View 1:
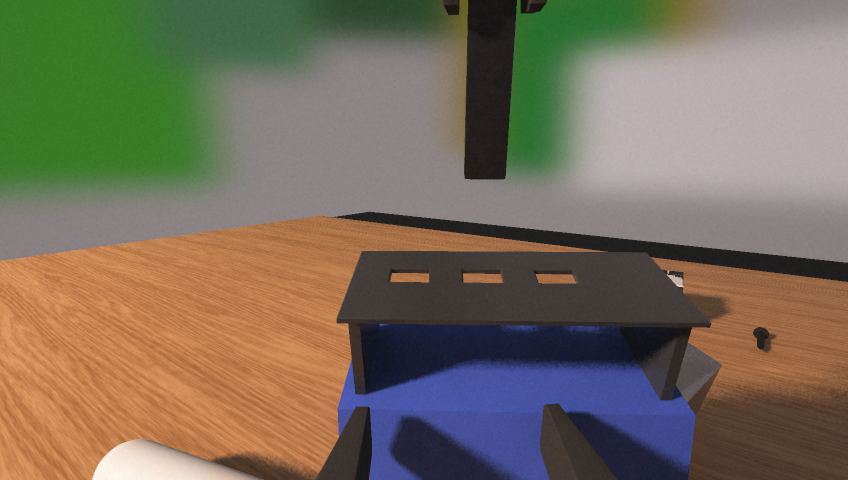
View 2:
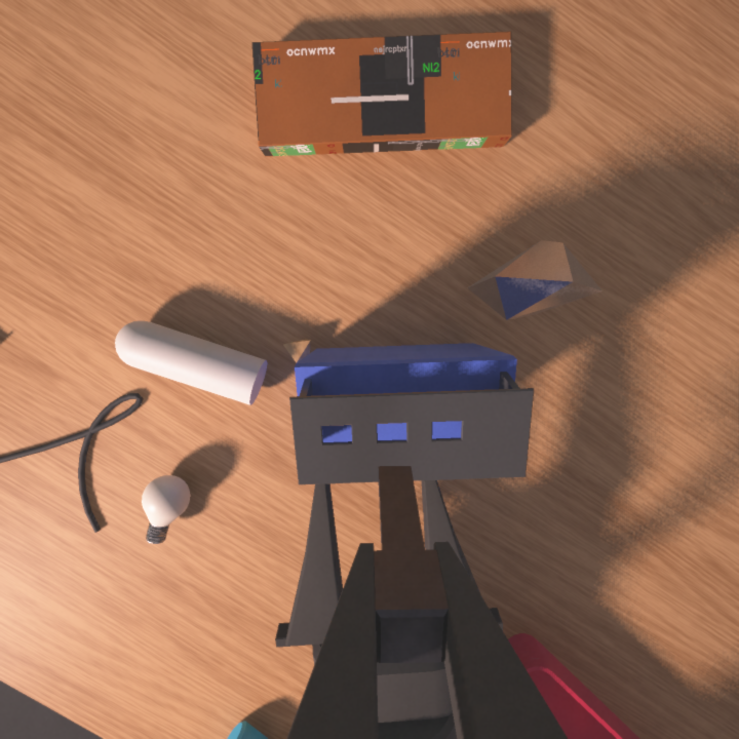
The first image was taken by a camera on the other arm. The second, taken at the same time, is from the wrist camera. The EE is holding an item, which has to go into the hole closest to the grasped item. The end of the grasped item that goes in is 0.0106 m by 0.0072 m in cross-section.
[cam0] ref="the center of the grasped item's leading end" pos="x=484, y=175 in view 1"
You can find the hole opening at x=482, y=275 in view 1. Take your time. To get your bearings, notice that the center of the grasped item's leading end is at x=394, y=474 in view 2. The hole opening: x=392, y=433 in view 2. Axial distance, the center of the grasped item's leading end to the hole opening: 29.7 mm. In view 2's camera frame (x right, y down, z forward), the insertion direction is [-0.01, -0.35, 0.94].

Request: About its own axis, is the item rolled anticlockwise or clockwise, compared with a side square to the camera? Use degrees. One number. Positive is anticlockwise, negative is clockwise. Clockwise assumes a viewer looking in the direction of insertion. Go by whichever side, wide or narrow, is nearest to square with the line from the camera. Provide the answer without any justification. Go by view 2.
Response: -5
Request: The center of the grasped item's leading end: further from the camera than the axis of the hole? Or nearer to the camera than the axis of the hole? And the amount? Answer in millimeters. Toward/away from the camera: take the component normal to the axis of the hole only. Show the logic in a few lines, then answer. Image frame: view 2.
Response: View 2: tip at x=394, y=474, hole at x=392, y=433
View 1: tip at x=484, y=175, hole at x=482, y=275
Let g be the gap along the axis, d the offset away from view 2's camera, and s the offset to the right in view 2
s ≈ -0.7 mm
In view 2 it looks 13.5 mm out along the axis: 0.48 g + 0.88 d = 13.5
In view 1 it looks 26.3 mm out along the axis: 0.87 g - 0.48 d + 0.09 s = 26.3
Solving: g = 29.8 mm, d = -0.9 mm
So: 0.9 mm nearer
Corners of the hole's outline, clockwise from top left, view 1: x=462, y=268, x=500, y=268, x=503, y=282, x=463, y=281
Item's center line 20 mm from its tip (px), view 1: x=487, y=97
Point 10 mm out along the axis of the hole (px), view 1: x=484, y=244
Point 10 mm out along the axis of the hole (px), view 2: x=393, y=446
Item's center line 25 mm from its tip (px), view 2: x=399, y=525
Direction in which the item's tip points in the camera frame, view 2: [-0.01, -0.35, 0.94]
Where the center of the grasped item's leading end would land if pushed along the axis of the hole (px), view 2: x=390, y=431
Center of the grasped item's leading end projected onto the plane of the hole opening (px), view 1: x=479, y=273
